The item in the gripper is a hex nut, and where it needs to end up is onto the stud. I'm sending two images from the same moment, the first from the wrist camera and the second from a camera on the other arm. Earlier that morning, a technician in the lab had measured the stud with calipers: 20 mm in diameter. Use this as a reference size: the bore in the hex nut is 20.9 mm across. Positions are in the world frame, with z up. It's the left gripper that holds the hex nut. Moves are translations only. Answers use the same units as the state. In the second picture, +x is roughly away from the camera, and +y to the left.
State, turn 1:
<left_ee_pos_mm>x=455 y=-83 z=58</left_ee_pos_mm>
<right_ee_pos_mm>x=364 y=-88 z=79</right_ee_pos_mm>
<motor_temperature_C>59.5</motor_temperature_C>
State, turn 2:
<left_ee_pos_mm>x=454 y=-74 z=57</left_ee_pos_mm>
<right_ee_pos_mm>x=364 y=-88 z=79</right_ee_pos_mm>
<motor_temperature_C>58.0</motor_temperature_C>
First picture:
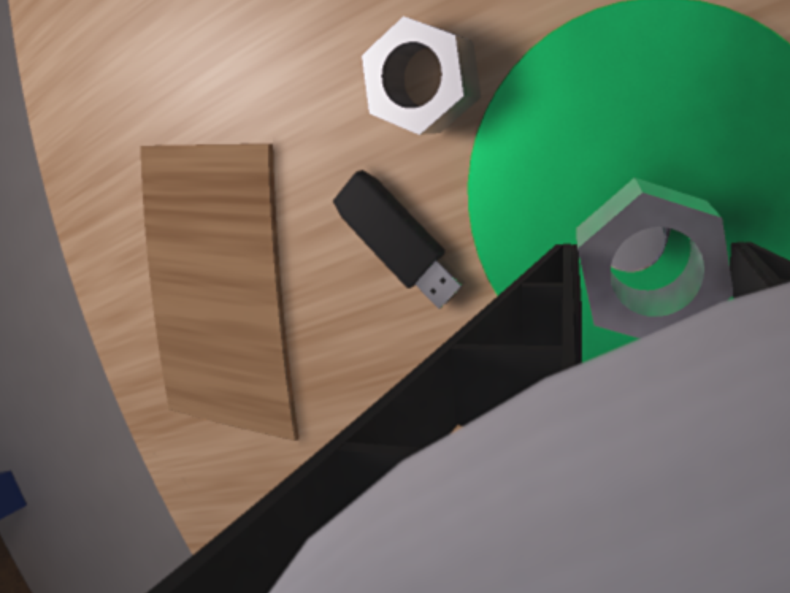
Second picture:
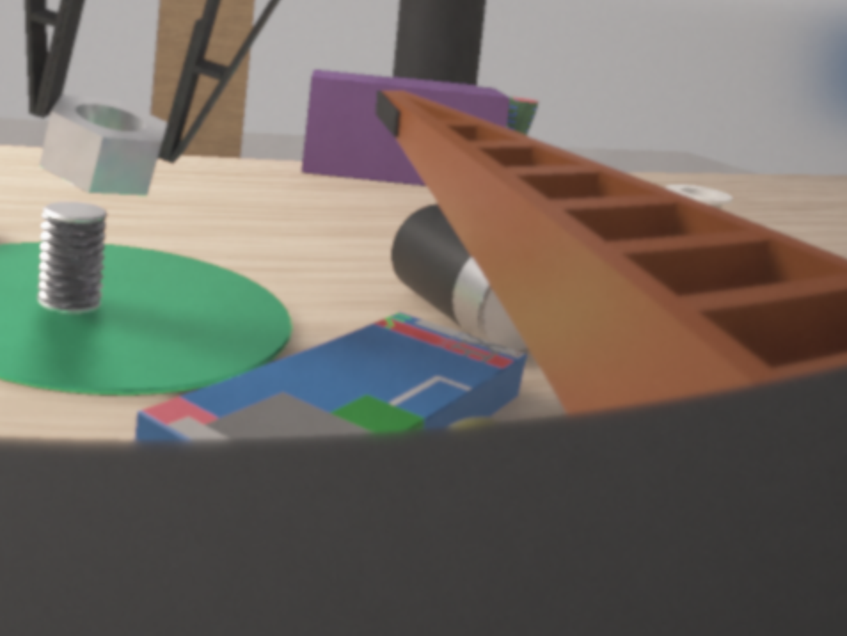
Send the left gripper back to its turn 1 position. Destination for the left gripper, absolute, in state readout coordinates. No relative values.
x=455 y=-83 z=58
